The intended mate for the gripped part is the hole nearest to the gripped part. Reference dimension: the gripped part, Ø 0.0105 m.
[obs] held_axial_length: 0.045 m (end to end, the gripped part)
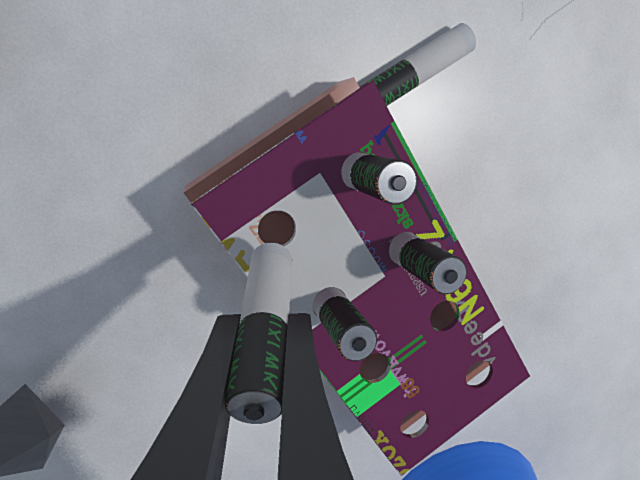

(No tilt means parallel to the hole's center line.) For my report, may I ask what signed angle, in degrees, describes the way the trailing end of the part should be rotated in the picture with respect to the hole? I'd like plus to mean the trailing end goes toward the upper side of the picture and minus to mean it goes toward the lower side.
+20°

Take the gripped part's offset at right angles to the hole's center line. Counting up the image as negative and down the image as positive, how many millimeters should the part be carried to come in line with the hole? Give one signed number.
-4.9 mm

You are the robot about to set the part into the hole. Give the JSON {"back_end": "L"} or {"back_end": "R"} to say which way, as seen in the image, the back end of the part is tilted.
{"back_end": "L"}

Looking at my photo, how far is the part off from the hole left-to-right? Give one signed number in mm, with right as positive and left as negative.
-3.4 mm

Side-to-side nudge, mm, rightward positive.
3.4 mm

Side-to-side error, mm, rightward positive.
-3.4 mm
